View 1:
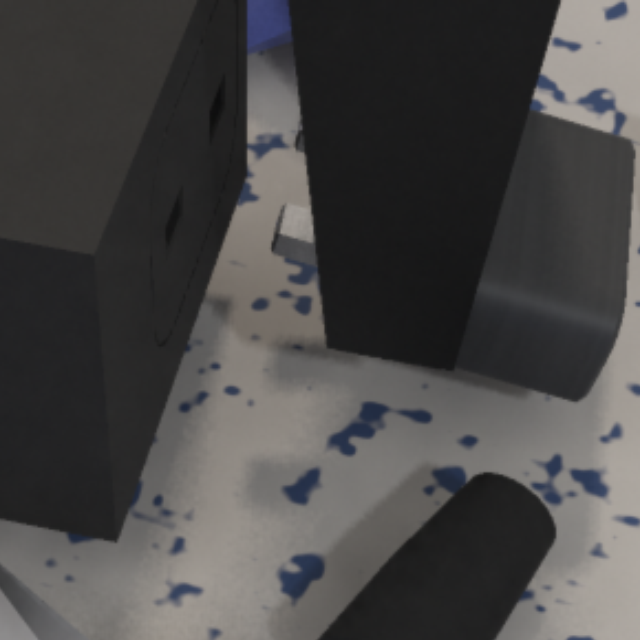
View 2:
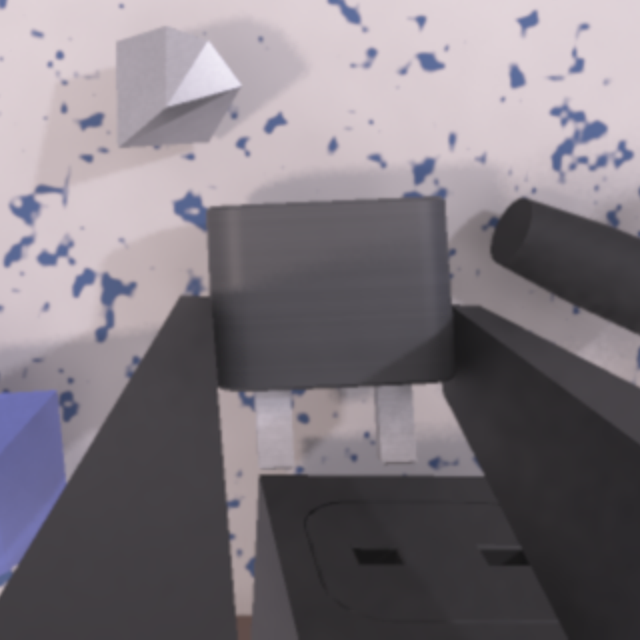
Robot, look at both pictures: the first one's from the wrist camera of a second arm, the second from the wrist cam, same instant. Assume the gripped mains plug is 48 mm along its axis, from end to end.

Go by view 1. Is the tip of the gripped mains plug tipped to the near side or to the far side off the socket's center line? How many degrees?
Near side, 11.5 degrees
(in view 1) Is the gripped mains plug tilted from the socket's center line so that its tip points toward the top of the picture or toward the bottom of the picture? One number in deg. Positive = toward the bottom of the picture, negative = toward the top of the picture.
-6.3
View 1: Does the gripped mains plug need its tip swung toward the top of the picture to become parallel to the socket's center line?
No
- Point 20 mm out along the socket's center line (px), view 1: (345, 190)
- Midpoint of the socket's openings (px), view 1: (196, 164)
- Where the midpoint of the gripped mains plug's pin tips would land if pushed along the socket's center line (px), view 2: (333, 510)
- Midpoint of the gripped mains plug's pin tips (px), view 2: (336, 464)
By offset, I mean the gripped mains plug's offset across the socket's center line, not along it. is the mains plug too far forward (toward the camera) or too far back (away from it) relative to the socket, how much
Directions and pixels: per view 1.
too far back, 21.3 mm
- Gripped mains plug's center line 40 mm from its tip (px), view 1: (556, 254)
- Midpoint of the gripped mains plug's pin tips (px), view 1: (288, 175)
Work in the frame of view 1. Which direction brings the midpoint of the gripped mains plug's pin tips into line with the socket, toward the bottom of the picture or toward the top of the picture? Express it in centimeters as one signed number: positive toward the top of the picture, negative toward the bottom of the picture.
-0.07
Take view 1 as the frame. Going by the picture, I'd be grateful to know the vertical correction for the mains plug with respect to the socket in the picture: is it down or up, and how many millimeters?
Down, 0.7 mm
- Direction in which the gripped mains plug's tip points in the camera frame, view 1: [-0.96, -0.27, -0.10]
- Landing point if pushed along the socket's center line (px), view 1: (226, 164)
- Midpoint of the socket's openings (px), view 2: (442, 555)
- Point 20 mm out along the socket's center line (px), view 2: (451, 443)
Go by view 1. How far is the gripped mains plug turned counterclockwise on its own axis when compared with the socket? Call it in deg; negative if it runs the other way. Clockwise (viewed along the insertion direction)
-3.0
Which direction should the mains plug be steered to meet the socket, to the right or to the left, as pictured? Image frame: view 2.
It should be steered to the right.
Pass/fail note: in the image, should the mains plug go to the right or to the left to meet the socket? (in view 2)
To the right
